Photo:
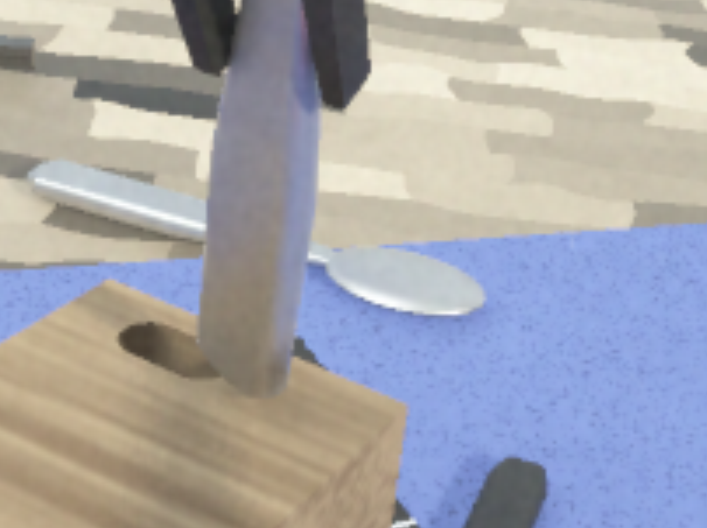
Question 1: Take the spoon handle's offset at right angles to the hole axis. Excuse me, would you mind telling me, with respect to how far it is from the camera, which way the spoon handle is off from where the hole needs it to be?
Too near the camera
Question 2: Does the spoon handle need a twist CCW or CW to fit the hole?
It needs an 11° twist CCW.
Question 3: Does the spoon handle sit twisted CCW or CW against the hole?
It sits twisted 11° CW.
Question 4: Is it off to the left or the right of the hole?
right
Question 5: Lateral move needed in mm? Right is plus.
-9.5 mm
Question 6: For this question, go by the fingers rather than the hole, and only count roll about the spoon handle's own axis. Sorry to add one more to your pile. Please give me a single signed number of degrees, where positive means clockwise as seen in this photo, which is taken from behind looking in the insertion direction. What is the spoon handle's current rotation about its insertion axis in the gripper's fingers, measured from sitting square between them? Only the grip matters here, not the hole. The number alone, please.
15
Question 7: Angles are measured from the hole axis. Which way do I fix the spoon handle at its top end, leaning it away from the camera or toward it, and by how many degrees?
Away from the camera, 19°
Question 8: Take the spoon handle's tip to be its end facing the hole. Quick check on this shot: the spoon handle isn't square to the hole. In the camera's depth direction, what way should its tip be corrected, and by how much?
Toward the camera, 19°
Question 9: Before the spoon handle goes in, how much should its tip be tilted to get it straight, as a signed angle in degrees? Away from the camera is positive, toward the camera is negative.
-19°
